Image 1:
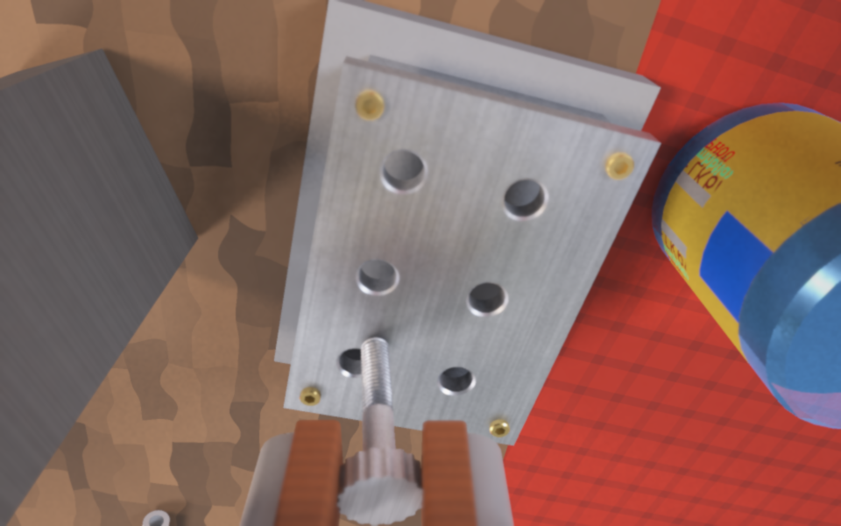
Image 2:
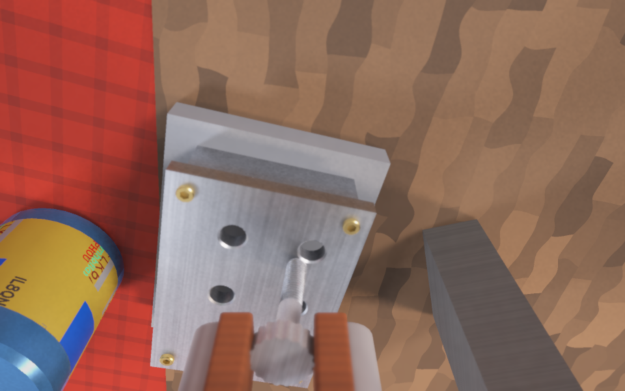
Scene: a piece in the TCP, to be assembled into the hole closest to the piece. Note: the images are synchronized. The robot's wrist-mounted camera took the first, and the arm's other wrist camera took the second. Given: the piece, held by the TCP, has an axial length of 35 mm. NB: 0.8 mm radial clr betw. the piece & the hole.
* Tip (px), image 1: [375, 347]
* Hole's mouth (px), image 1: [355, 363]
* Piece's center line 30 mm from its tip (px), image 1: [380, 472]
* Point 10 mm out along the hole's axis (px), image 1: [351, 396]
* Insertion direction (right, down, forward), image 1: [-0.02, -0.52, 0.86]
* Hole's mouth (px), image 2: [312, 252]
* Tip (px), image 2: [297, 266]
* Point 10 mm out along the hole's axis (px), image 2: [312, 275]
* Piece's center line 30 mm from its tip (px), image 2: [284, 343]
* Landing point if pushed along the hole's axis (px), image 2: [297, 265]
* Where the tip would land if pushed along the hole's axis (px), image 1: [375, 345]
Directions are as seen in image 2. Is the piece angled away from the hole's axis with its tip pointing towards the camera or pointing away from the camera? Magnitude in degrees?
Away, 5°
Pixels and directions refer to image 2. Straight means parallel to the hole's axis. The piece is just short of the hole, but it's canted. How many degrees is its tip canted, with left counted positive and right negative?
-5°
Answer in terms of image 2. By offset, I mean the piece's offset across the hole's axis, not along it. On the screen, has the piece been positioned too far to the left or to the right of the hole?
It has been positioned too far to the left.
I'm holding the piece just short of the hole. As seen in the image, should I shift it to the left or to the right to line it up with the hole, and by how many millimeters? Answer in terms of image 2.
To the right, 4.3 mm
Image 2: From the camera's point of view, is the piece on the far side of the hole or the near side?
The far side
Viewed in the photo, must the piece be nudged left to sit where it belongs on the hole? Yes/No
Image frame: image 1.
Yes
